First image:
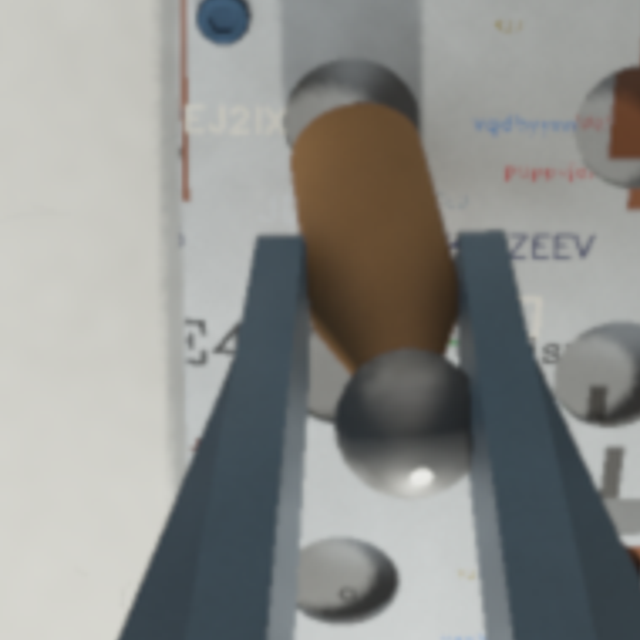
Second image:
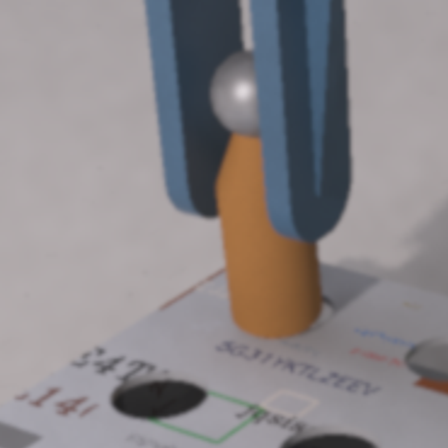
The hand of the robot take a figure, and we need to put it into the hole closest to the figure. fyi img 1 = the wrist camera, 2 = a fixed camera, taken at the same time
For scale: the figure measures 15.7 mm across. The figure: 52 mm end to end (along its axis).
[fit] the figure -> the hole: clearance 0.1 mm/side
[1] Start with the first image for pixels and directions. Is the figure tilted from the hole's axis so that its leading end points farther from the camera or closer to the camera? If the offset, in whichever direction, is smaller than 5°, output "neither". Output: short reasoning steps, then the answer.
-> If it were straight, the figure would be seen about 23° from end-on
It's seen about 34° from end-on
Its tail end leans 34 - 23 = 11° farther from the camera, so its leading end points closer to the camera
Answer: closer
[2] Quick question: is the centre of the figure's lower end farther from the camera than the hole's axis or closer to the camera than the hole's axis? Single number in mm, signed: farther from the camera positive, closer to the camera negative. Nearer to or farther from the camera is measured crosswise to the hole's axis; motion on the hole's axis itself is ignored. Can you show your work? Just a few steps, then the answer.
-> The first image: leading end at [356, 157], hole at [351, 122]
The second image: leading end at [277, 310], hole at [287, 310]
Let g be the gap along the axis, d the offset away from the first image's camera, and s the offset to the right in the first image
s ≈ 0.7 mm
In the first image it looks 4.1 mm out along the axis: 0.37 g + 0.93 d = 4.1
In the second image it looks 0.0 mm out along the axis: 0.89 g - 0.36 d - 0.29 s = 0.0
Solving: g = 1.7 mm, d = 3.7 mm
Answer: 3.7
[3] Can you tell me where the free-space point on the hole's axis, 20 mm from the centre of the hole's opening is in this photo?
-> [350, 194]
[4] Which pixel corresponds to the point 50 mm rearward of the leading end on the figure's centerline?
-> [418, 463]
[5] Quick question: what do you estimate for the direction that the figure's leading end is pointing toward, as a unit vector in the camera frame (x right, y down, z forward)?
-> [-0.13, -0.44, 0.89]
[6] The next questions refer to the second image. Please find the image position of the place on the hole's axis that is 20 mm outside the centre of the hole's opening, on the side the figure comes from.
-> [280, 204]
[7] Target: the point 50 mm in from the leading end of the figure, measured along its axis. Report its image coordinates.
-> [252, 65]
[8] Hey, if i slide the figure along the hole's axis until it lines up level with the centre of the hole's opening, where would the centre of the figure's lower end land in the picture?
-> [277, 319]
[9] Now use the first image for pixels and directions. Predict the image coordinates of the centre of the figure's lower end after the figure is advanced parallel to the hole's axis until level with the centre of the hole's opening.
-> [357, 152]
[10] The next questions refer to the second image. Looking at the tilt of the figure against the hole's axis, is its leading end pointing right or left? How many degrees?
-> right, 1°
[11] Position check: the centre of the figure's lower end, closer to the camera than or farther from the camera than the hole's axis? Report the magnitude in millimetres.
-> closer, 3.3 mm
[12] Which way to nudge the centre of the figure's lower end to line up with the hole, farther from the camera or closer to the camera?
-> farther
